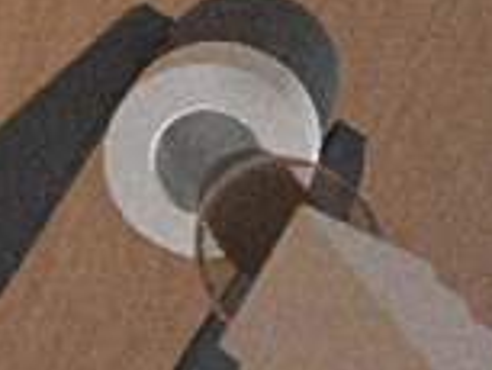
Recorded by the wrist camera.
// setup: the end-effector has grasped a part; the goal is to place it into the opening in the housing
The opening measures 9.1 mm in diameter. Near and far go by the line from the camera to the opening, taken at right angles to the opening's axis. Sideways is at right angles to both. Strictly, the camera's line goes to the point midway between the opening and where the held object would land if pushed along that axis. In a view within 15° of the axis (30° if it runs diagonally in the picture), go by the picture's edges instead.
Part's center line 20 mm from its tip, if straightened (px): (199,296)

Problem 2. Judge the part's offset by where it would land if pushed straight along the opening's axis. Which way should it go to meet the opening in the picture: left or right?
Left

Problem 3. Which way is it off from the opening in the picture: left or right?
Right
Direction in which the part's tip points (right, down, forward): [-0.42, -0.23, 0.88]
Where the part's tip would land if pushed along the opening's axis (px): (253,164)
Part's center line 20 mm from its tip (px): (314,286)
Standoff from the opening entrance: 6 mm
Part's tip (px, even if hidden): (242,190)
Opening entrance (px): (207,162)
